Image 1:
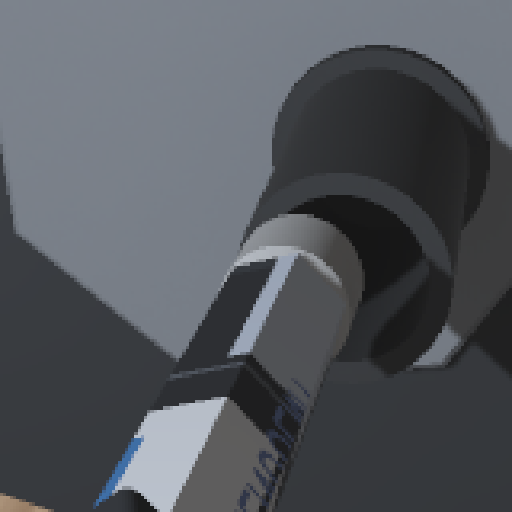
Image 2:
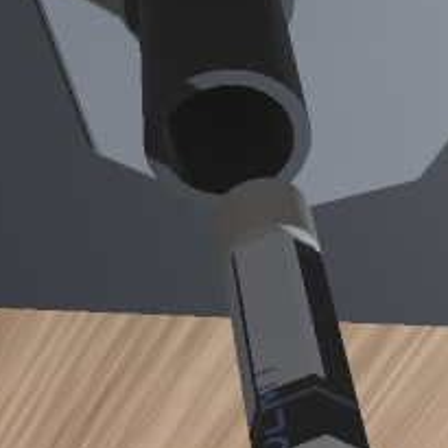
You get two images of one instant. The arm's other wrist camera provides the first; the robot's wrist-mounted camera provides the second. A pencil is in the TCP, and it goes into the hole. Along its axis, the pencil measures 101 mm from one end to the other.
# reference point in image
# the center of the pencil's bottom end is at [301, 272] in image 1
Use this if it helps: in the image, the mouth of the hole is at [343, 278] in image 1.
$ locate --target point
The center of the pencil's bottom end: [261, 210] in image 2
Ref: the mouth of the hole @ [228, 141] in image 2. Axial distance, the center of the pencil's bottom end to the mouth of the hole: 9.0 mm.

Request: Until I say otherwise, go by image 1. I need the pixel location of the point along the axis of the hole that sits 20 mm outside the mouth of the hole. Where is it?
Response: [316, 374]
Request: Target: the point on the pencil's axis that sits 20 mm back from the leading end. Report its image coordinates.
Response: [258, 364]
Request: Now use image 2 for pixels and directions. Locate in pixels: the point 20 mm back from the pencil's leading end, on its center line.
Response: [286, 334]
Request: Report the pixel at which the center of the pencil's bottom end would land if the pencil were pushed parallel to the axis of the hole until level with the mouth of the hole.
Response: [253, 165]
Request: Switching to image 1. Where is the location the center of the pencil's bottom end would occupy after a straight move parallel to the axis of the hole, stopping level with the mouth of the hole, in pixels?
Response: [315, 235]
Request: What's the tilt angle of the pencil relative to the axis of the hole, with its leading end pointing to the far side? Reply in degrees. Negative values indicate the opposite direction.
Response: 1
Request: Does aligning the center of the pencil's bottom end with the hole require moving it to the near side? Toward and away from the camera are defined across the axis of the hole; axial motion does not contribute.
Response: no
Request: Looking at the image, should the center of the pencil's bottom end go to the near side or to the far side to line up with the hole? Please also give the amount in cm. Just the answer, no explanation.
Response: 0.28 cm to the far side
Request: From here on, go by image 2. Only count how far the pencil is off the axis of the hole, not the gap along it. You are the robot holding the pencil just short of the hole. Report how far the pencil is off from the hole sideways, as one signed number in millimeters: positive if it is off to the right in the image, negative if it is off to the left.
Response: +2.4 mm
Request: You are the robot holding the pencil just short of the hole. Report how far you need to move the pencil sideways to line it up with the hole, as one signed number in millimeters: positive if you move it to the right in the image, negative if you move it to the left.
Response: -2.4 mm
